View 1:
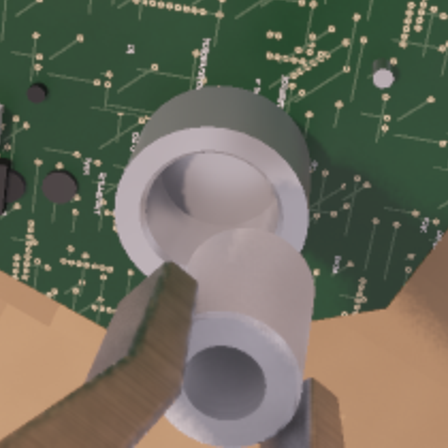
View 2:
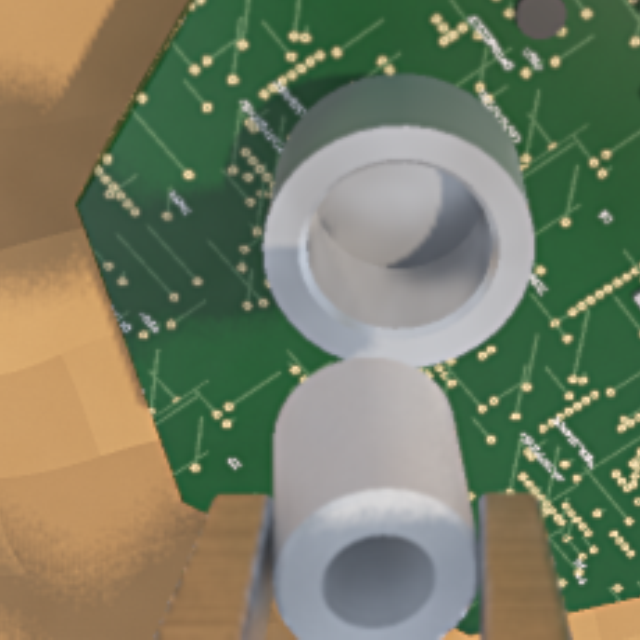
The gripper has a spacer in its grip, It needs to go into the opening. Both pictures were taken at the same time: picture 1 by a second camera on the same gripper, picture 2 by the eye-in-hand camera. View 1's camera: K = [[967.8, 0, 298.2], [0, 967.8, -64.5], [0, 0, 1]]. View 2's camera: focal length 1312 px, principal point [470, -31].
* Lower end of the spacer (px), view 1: [248, 288]
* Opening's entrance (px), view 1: [211, 216]
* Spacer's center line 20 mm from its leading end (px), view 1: [224, 382]
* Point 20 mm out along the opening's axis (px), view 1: [193, 291]
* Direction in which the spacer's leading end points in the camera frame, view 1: [0.09, -0.20, 0.98]
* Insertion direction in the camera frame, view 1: [0.04, -0.26, 0.97]
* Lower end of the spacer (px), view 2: [364, 435]
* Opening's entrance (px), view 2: [399, 251]
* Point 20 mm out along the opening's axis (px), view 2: [400, 349]
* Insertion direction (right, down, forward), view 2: [-0.05, -0.29, 0.95]
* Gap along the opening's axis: 23.1 mm
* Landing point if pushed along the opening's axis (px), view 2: [369, 311]
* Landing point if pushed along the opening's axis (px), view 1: [261, 201]
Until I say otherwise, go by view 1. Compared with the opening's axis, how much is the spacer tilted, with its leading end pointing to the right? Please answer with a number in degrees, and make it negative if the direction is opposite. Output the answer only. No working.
4
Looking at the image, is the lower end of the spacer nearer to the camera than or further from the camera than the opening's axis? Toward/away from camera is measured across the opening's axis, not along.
Nearer
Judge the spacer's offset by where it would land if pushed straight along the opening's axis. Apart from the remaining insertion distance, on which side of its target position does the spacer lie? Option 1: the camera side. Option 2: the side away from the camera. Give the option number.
1
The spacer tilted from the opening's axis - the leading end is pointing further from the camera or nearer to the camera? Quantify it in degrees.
Further, 3 degrees
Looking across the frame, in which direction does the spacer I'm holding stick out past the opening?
To the right.
